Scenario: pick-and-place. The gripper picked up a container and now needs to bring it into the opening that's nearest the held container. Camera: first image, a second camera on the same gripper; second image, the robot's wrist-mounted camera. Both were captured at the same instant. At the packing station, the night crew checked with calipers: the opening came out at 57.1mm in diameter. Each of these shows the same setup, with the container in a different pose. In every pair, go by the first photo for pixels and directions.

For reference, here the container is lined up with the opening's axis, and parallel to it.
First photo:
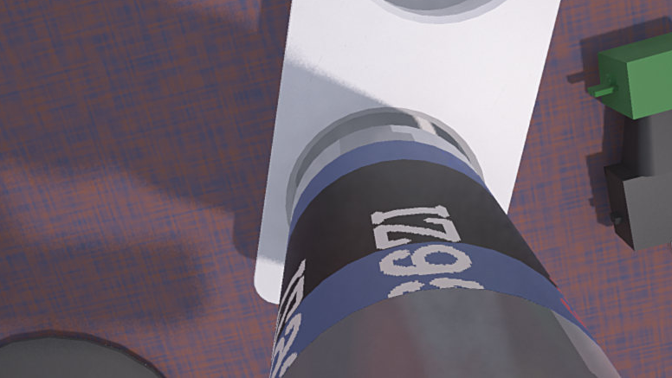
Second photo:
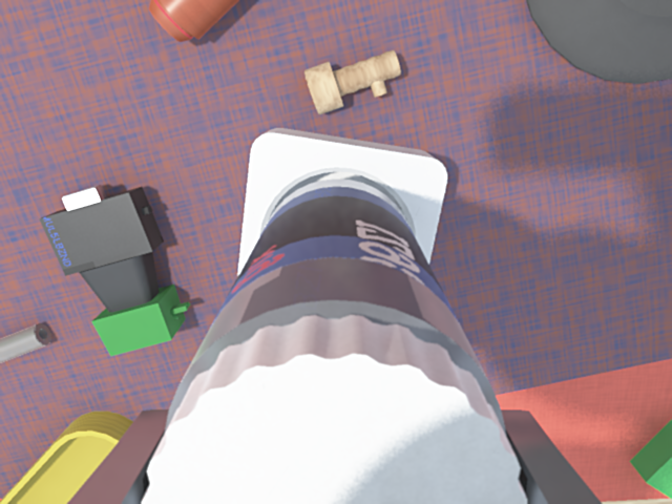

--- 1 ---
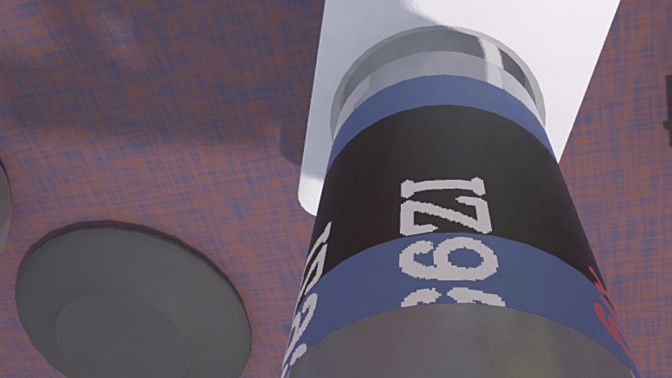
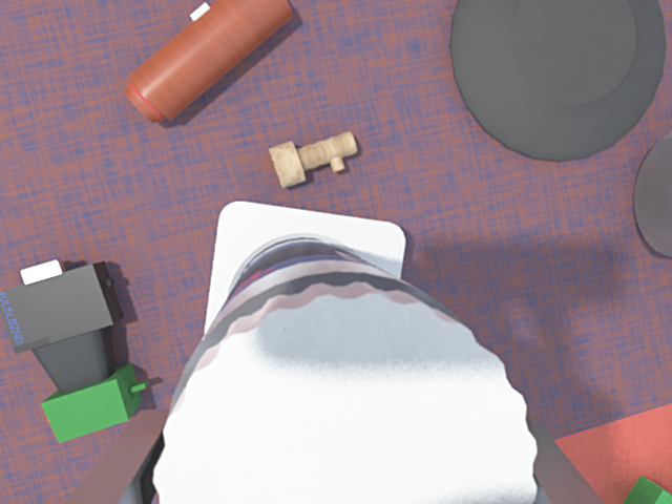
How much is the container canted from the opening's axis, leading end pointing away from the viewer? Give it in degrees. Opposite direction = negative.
0
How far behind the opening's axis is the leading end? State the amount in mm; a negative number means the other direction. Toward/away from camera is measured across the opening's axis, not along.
0.4
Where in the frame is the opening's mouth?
(435, 127)
